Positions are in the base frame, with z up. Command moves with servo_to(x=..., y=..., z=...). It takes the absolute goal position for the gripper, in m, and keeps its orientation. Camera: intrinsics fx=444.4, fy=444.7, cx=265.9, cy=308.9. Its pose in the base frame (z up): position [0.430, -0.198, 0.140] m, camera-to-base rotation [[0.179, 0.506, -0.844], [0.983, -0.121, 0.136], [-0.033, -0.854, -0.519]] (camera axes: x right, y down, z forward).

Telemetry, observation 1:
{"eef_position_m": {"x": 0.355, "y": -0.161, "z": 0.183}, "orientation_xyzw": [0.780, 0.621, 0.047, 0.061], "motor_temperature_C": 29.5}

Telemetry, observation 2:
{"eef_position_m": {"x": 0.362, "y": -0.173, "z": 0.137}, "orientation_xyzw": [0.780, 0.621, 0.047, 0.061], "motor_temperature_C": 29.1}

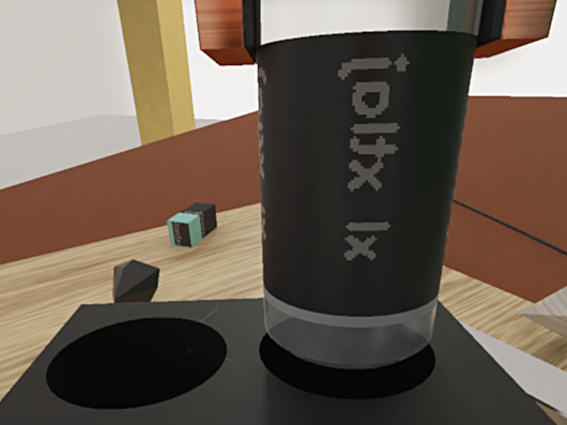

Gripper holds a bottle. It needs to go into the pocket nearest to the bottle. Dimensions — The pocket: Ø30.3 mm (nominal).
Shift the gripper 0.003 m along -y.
servo_to(x=0.362, y=-0.176, z=0.137)
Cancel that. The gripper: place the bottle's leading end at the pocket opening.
servo_to(x=0.363, y=-0.173, z=0.134)
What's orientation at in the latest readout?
[0.780, 0.621, 0.047, 0.061]
